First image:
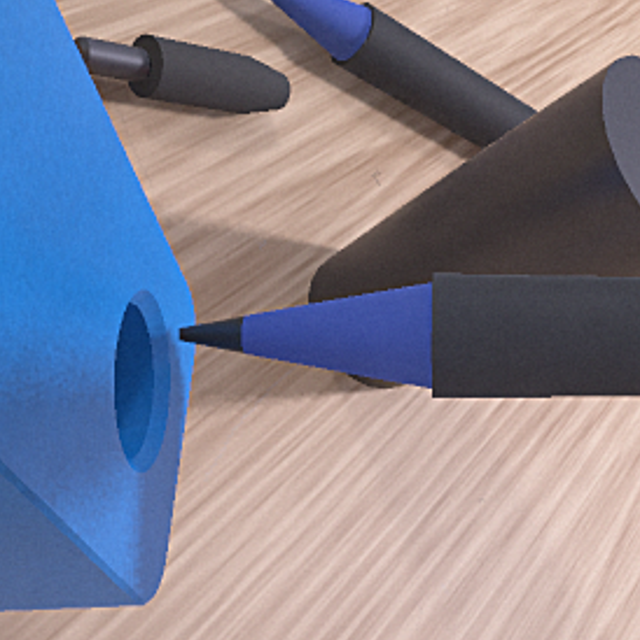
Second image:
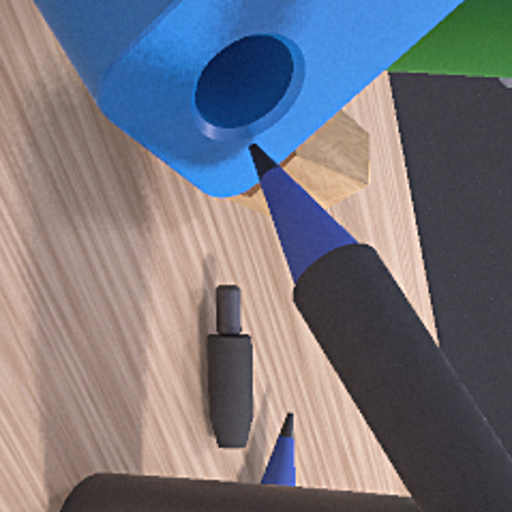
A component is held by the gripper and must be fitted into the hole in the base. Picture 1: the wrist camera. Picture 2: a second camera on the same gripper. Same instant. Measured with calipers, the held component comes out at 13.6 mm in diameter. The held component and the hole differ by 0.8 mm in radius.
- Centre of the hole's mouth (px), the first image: (144, 380)
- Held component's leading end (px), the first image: (179, 334)
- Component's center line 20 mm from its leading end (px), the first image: (380, 335)
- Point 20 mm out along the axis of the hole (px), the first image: (360, 379)
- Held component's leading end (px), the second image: (252, 146)
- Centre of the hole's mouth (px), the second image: (249, 89)
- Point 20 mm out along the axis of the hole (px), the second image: (319, 192)
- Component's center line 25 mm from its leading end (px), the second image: (333, 275)
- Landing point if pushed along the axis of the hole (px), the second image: (249, 141)
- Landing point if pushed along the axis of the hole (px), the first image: (168, 334)
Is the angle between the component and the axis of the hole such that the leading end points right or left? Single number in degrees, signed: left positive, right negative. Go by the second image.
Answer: -1
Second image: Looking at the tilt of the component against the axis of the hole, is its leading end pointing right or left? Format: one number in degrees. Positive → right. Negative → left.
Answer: 1
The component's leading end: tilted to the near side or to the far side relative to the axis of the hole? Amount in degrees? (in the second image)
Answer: Near side, 1 deg
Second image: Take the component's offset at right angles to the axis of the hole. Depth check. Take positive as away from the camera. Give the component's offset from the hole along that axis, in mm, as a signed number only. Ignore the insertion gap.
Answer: +8.6
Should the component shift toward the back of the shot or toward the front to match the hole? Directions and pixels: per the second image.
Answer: Toward the front
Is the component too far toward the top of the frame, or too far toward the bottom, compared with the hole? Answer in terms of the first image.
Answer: Too far toward the top
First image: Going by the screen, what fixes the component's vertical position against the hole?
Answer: Bring it lower
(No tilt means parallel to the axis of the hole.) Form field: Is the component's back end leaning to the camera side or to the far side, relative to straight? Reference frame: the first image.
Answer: The back end leans 2° to the far side.
